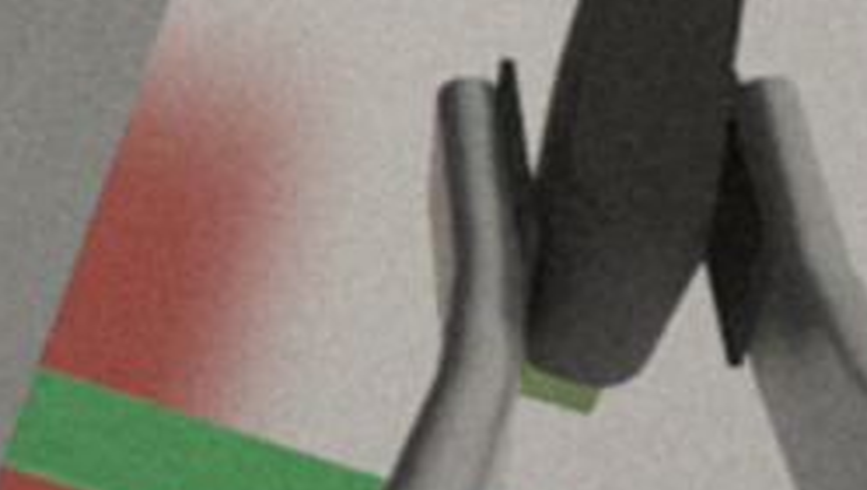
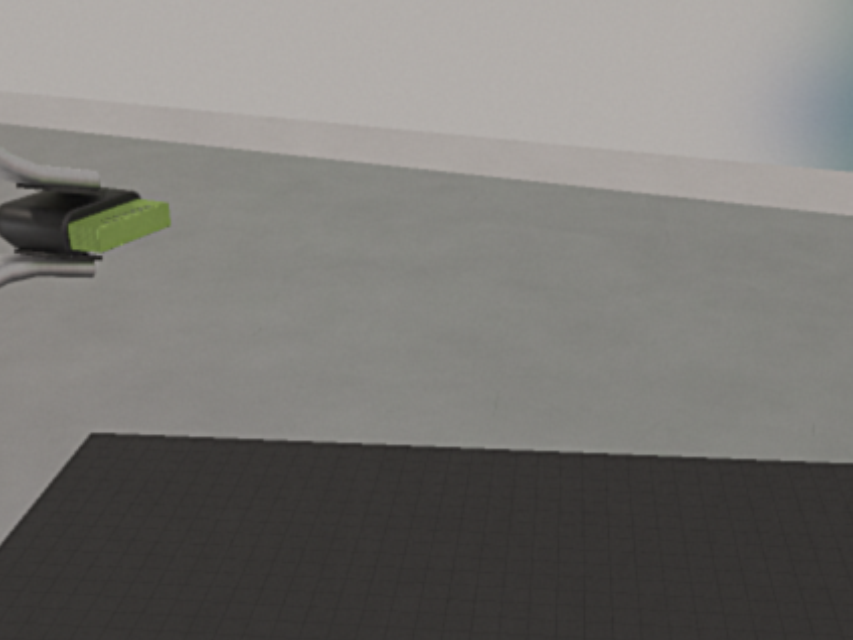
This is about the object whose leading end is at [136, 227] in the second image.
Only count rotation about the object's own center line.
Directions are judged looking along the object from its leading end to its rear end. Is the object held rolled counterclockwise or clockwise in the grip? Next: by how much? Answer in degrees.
17° counterclockwise

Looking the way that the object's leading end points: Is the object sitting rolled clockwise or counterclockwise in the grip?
clockwise

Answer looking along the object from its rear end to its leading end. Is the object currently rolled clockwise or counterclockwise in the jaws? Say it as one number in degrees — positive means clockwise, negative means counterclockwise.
+17

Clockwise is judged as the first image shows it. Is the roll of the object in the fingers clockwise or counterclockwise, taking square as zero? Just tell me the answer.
clockwise
